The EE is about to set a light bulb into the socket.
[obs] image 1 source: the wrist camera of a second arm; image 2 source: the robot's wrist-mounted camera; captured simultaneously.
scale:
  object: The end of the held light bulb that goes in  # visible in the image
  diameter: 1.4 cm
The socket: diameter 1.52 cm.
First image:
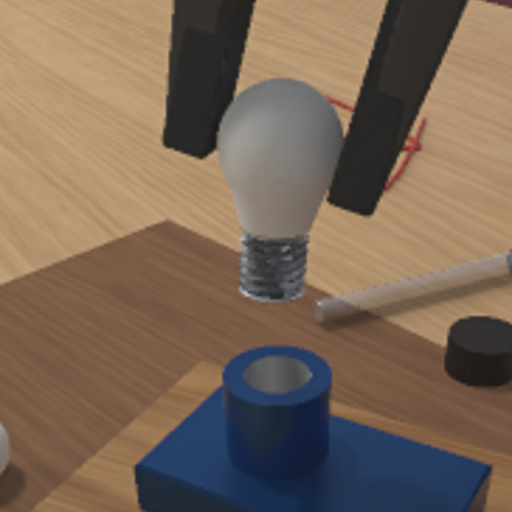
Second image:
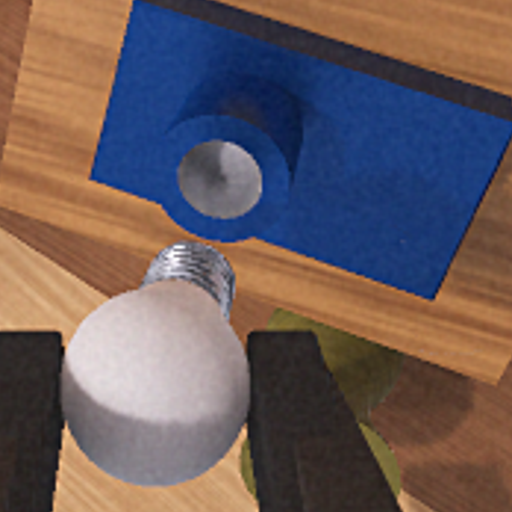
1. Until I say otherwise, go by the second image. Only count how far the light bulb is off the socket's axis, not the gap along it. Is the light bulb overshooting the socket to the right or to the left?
right

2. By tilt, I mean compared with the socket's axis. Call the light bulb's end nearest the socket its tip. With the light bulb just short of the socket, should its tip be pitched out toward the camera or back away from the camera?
Out toward the camera

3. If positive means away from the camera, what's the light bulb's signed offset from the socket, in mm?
+5 mm

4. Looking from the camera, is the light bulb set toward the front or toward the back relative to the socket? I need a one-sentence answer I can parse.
It is set toward the back.

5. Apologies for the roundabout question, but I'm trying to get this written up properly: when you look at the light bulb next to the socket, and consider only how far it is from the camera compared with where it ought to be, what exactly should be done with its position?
Move it closer to the camera
